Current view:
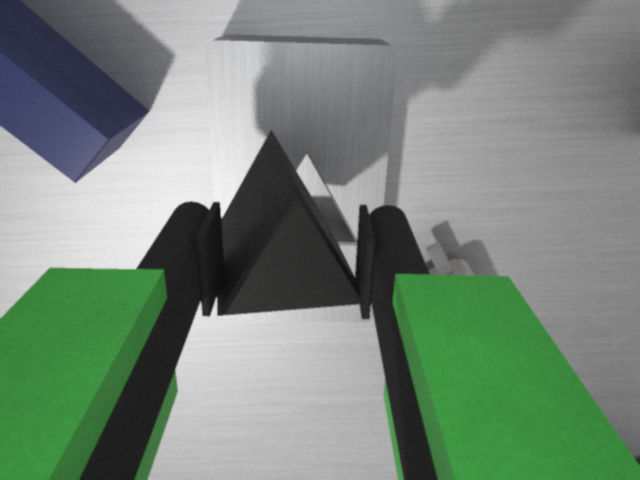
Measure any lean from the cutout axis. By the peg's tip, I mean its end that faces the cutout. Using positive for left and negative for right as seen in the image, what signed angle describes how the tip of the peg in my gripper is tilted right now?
10°

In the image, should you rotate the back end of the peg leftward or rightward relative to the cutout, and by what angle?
Leftward, 10°

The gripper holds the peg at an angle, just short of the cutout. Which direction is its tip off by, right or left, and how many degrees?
Left, 10 degrees

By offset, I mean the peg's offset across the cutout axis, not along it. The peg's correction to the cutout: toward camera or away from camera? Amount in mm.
Away from camera, 14 mm.

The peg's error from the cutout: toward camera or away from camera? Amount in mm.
Toward camera, 14 mm.

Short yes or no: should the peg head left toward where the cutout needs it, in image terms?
No
